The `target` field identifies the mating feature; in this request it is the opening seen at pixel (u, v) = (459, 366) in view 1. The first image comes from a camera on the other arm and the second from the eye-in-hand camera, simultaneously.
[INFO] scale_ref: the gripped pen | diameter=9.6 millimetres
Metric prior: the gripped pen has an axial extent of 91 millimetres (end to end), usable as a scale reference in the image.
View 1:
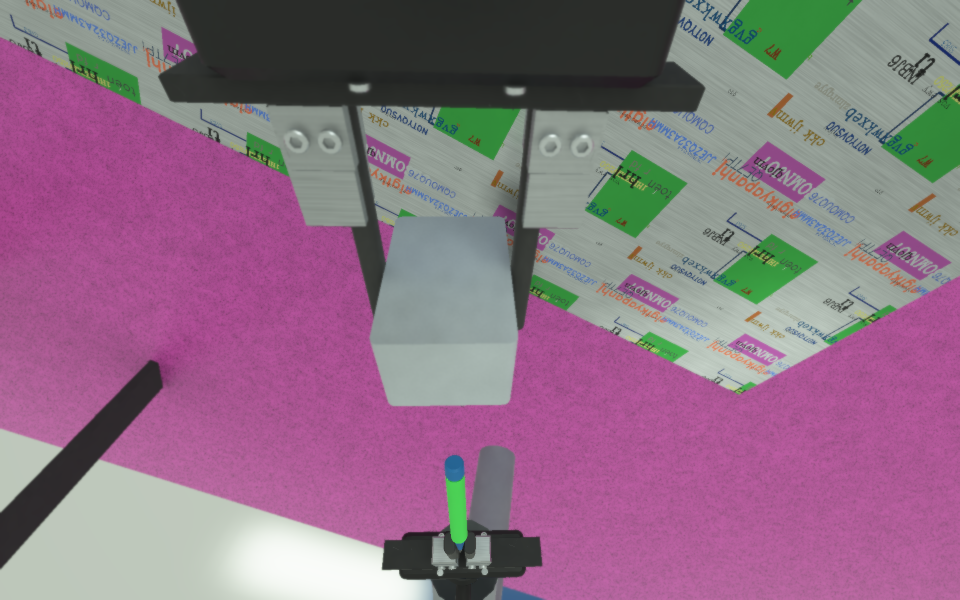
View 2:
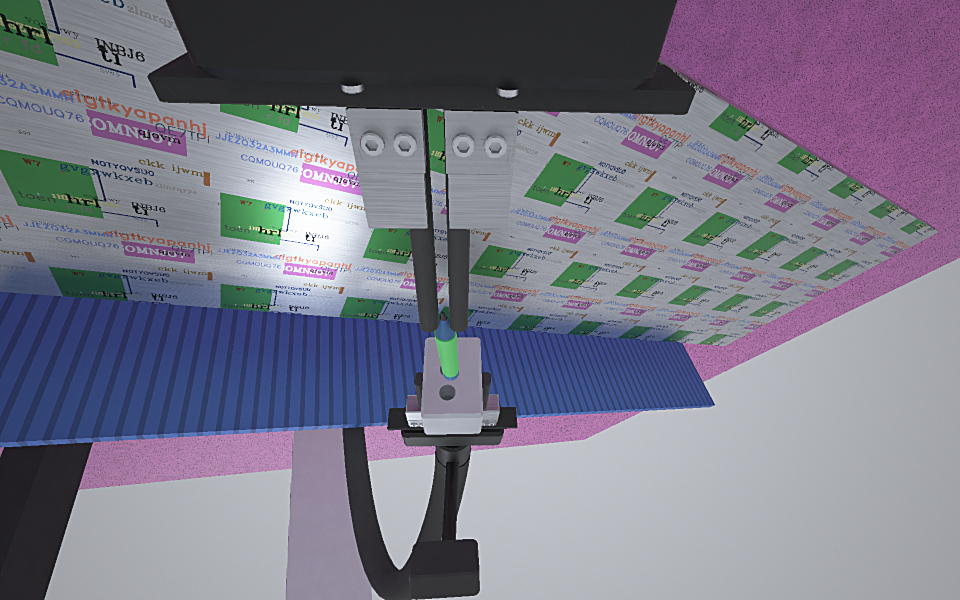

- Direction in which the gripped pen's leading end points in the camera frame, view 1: [-0.01, -0.83, -0.56]
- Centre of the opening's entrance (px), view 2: (447, 392)
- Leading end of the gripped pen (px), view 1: (454, 462)
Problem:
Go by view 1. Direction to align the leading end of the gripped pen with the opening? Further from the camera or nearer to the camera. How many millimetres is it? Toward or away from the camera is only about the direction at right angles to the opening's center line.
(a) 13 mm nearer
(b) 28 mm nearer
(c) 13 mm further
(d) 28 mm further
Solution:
c
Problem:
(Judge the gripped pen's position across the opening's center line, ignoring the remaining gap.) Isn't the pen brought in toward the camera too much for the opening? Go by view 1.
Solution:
Yes
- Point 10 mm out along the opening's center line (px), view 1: (460, 380)
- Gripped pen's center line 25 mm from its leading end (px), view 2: (449, 361)
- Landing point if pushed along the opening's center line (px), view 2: (452, 410)
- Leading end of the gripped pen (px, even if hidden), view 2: (451, 373)
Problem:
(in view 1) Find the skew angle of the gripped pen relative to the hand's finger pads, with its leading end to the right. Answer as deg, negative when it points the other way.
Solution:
-1
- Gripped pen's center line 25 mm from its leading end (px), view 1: (456, 491)
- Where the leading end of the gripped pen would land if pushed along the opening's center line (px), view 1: (448, 396)
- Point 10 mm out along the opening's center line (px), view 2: (447, 386)
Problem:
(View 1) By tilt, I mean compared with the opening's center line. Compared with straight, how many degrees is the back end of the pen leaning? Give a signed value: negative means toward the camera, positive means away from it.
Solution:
-11°
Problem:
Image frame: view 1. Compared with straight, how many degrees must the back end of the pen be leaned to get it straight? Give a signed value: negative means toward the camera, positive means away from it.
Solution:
+11°
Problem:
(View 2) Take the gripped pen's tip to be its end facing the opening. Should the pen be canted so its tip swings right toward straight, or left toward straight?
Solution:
Left
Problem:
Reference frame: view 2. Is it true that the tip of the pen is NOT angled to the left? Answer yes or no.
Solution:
yes
